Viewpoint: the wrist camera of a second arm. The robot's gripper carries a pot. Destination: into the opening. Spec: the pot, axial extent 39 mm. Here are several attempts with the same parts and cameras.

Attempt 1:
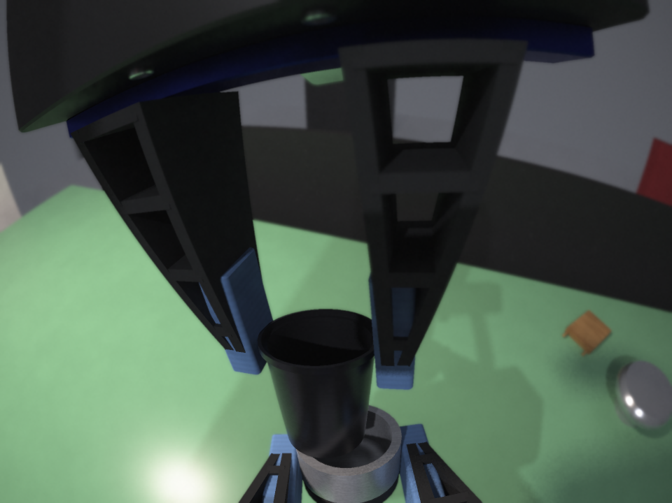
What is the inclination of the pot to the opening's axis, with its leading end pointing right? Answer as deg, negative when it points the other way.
-2

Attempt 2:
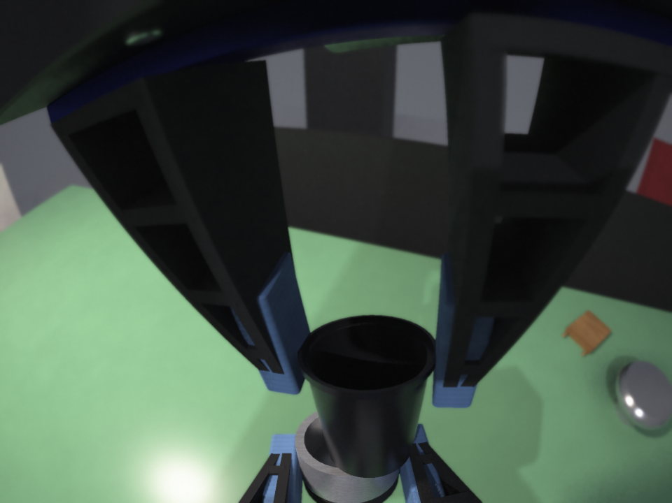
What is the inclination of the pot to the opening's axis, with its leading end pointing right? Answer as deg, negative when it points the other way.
0
